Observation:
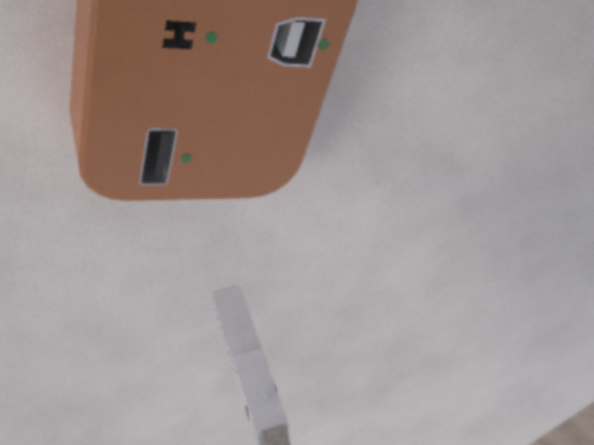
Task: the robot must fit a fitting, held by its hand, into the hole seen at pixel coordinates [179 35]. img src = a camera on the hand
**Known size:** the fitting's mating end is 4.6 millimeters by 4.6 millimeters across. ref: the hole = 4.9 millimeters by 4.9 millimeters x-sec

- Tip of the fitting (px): (226, 294)
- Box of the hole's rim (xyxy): [162, 20, 196, 49]
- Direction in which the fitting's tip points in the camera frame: [-0.27, -0.68, 0.68]
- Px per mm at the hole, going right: 6.3
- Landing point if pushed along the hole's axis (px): (188, 181)
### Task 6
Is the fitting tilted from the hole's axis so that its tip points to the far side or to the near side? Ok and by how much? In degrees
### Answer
0°
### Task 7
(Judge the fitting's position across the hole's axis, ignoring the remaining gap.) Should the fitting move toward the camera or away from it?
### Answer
toward
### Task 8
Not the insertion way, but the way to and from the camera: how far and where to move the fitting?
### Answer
30 mm closer to the camera
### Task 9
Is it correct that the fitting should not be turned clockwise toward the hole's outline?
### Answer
No
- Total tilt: 0°
